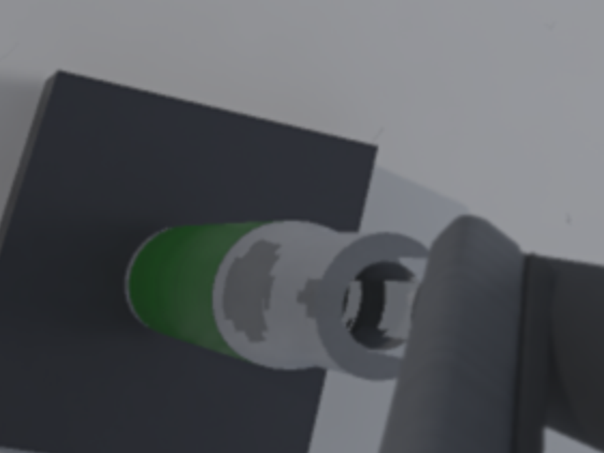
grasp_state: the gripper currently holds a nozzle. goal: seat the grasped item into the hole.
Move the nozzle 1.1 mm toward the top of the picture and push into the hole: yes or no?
No. That move goes the wrong way. Tilt the nozzle's back end 3° toward the top of the picture and 2° to the far side, pivoting on its leading end. Shift the nozzle 1.1 mm toward the bottom of the picture. Then push it straight in.
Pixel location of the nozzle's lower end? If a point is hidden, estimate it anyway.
(413, 297)
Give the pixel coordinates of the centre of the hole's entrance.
(384, 305)
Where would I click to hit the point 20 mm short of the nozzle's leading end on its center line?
(472, 315)
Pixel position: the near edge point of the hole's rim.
(343, 300)
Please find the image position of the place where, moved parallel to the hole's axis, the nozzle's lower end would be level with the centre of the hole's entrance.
(390, 295)
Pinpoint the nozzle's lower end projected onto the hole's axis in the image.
(406, 308)
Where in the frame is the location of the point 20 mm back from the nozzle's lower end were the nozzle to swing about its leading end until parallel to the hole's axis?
(481, 304)
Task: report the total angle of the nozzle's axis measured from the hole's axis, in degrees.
4
